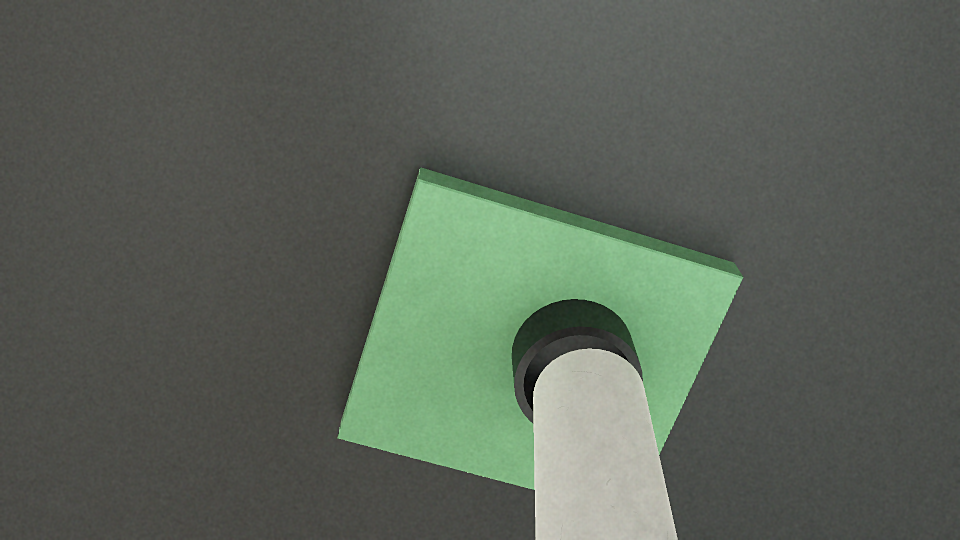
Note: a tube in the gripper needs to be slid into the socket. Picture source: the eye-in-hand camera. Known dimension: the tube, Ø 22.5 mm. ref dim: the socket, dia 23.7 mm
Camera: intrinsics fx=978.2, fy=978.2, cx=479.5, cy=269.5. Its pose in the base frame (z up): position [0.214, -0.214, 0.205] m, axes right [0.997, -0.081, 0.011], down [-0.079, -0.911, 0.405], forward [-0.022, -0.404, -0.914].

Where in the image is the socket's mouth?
x=578, y=383
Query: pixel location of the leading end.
x=588, y=397
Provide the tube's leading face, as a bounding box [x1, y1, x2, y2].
[533, 348, 644, 444]
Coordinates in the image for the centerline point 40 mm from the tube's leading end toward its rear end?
x=603, y=524
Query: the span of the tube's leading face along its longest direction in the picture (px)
112 px
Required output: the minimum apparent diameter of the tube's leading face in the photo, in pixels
95 px
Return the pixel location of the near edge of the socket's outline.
x=568, y=336
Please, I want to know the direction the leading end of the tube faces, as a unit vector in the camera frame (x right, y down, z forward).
[0.04, -0.40, 0.91]
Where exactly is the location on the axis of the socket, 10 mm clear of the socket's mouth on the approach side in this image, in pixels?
x=583, y=408
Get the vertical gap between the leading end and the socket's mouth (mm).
12.8 mm
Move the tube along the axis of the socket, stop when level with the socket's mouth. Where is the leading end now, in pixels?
x=582, y=366
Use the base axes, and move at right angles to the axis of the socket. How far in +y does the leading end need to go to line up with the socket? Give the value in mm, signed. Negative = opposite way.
-4.2
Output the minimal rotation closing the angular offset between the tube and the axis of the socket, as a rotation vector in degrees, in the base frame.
[0, 3, 0]
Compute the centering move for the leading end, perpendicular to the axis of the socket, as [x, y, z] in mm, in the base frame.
[-0.9, -4.2, 0.0]
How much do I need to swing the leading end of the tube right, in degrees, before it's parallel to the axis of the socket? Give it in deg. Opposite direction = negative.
-2.9
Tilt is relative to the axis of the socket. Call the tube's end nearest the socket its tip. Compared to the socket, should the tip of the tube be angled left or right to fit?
Left.
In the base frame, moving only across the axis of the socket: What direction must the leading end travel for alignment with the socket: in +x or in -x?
-x
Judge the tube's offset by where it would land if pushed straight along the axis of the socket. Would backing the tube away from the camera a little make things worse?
No
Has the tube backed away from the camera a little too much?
No
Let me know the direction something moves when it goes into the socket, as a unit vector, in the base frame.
[0.00, 0.00, -1.00]
